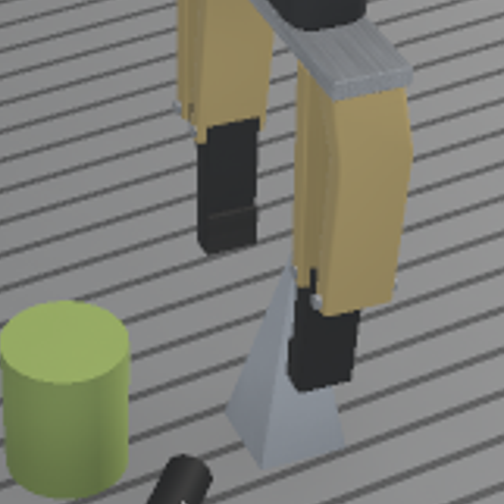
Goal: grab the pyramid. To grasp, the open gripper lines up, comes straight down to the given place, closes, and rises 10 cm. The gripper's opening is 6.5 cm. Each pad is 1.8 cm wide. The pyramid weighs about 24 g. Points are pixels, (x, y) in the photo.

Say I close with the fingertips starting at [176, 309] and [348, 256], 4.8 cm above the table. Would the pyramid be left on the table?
Yes.
